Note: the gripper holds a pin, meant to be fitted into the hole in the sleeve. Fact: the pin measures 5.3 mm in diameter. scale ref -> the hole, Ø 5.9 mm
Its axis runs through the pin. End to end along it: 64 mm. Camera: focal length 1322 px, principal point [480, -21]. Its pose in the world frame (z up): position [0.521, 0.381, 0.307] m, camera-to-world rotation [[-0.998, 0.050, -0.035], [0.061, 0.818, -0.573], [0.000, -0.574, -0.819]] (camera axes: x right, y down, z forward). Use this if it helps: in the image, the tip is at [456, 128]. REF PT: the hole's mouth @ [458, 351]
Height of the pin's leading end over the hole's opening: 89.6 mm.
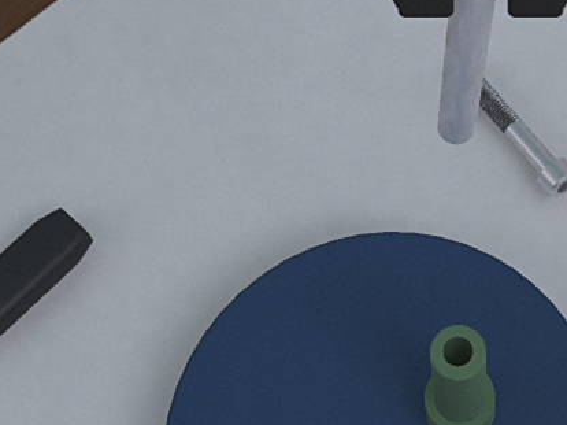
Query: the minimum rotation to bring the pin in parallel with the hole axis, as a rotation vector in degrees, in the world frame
[4, 4, 0]
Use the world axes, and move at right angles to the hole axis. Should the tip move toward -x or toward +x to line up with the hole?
+x
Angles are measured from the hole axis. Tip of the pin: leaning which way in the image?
Left
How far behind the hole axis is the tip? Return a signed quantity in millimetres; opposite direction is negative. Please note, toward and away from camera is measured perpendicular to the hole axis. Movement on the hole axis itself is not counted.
0
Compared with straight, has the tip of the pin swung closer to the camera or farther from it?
farther
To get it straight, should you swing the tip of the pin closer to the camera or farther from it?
closer
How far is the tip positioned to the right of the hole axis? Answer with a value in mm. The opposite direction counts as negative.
1
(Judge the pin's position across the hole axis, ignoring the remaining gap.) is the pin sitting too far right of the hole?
yes
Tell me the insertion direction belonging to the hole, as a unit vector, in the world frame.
[0.00, 0.00, -1.00]
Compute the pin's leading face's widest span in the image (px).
30 px
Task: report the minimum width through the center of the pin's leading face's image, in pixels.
27 px
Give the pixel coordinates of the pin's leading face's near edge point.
[456, 142]
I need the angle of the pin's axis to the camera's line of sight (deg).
24.8°
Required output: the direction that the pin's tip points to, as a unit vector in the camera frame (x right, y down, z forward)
[-0.07, 0.51, 0.85]
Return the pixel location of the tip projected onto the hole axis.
[448, 130]
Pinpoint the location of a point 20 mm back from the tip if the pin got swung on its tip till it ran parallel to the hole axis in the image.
[453, 52]
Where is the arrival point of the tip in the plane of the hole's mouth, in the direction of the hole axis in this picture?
[463, 349]
